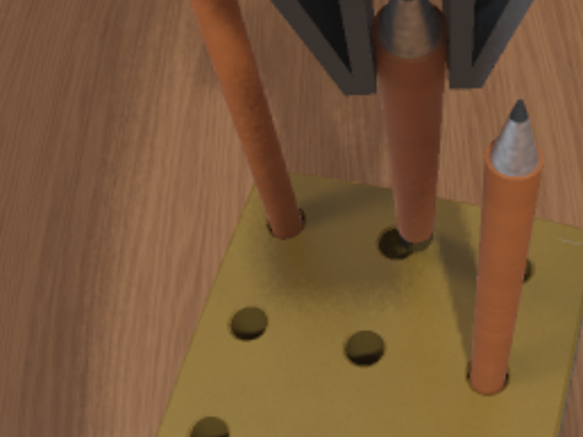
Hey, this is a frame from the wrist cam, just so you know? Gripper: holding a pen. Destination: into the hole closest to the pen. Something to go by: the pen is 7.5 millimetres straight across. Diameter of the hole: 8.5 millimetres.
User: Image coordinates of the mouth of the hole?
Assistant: (397,242)
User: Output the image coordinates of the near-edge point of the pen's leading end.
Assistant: (417,248)
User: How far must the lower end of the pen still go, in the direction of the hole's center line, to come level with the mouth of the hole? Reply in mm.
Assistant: 3.3 mm
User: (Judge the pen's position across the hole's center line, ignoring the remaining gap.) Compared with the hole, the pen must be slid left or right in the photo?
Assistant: Left
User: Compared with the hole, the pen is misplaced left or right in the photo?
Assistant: Right
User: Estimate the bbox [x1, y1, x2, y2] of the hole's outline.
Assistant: [378, 226, 415, 258]
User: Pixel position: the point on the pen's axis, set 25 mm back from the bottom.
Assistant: (415,210)
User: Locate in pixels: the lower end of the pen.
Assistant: (416,236)
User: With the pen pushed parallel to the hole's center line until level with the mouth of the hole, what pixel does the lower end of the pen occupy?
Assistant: (416,244)
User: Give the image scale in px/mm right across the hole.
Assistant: 4.4
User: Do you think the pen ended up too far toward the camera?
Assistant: Yes
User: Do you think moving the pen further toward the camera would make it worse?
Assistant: Yes
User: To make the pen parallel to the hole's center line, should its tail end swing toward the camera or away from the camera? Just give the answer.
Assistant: away
